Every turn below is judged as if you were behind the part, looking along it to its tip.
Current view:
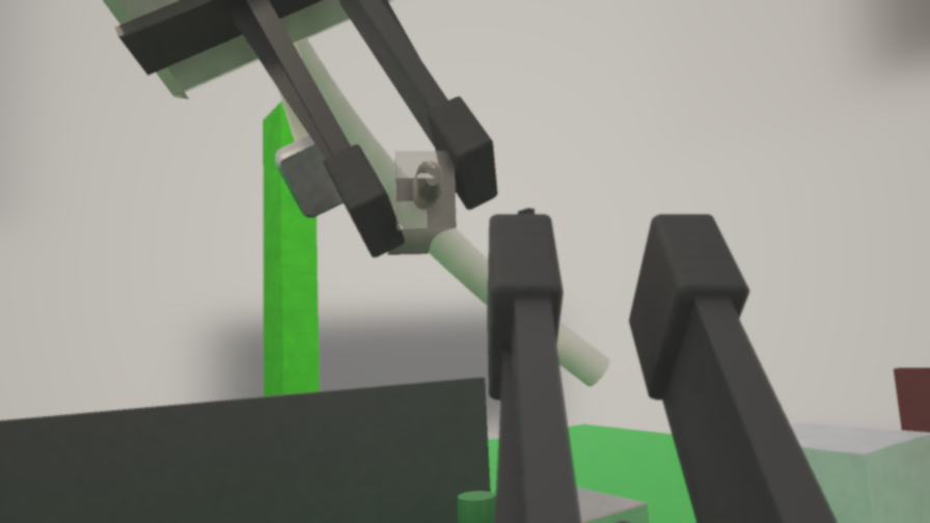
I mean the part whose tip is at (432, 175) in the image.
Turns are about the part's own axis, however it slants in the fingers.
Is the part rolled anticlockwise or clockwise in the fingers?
anticlockwise

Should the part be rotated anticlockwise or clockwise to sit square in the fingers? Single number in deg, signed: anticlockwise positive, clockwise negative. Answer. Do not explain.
-26
